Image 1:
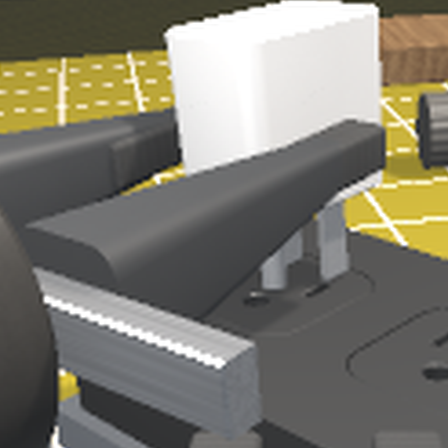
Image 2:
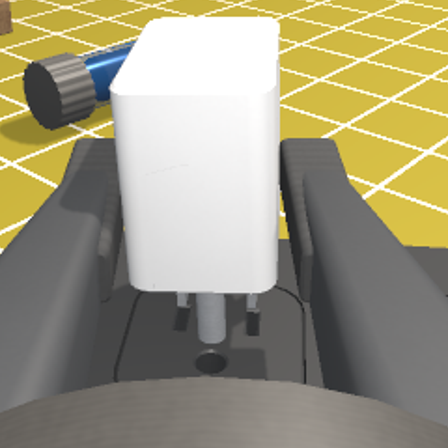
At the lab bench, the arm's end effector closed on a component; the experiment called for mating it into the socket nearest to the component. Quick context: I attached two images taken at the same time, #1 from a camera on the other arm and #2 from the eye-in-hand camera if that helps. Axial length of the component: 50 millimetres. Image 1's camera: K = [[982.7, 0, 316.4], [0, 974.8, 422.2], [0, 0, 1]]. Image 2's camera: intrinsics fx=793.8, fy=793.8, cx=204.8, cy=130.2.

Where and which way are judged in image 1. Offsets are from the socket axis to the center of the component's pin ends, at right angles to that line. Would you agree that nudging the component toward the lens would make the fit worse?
No

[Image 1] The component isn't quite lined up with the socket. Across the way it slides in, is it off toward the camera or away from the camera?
away

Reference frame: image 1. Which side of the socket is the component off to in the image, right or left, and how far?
Right, 3.8 mm

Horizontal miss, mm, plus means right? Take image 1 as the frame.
3.8 mm

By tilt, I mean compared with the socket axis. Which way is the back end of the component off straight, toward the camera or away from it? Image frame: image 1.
Away from the camera, by 2°.

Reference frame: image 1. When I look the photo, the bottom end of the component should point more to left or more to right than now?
left
